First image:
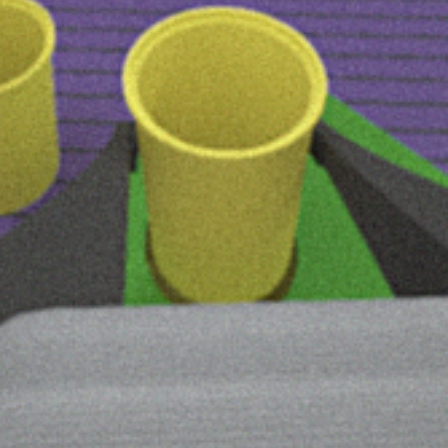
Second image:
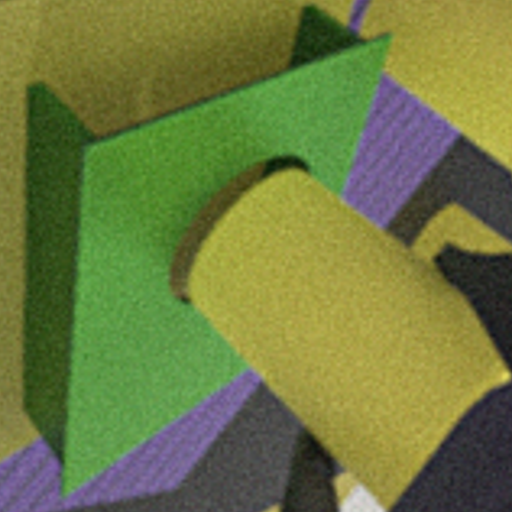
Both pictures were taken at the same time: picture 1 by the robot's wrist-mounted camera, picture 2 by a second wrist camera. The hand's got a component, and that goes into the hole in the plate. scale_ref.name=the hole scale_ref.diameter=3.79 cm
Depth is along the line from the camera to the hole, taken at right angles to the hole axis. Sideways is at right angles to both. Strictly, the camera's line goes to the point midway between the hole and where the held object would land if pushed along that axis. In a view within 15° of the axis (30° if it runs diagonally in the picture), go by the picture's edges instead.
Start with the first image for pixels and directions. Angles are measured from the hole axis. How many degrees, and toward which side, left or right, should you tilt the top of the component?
2 degrees, right
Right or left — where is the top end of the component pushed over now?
It is pushed over to the left.
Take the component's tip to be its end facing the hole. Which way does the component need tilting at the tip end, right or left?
Left
